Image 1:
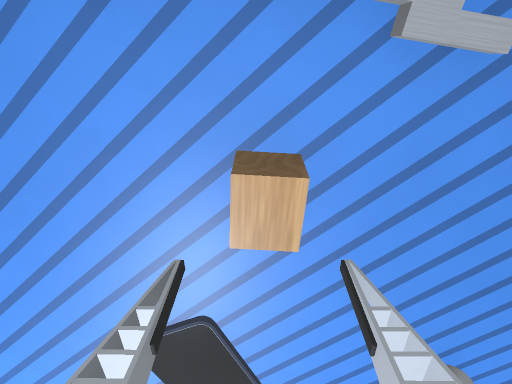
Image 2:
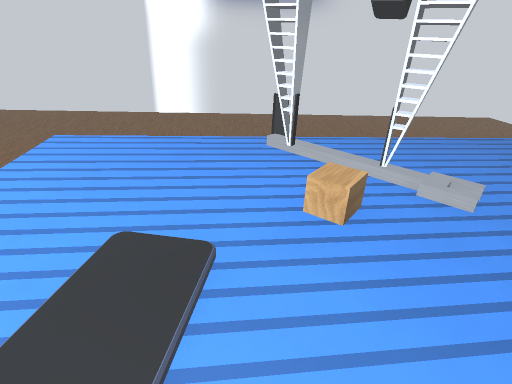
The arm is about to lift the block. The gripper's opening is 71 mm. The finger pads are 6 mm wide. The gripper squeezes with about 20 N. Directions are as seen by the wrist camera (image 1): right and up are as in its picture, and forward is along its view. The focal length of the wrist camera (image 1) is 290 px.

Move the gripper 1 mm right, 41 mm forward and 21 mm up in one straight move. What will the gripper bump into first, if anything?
Nothing

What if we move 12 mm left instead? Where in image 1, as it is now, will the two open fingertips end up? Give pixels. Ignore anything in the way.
[157, 264] and [313, 264]

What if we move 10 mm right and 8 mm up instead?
[206, 246] and [362, 246]

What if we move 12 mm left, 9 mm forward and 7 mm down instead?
[164, 274] and [310, 274]

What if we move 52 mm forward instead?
[204, 244] and [316, 243]

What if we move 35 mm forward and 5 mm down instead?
[199, 258] and [322, 258]

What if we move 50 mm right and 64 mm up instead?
[292, 125] and [449, 124]

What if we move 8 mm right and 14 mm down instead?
[202, 295] and [357, 295]
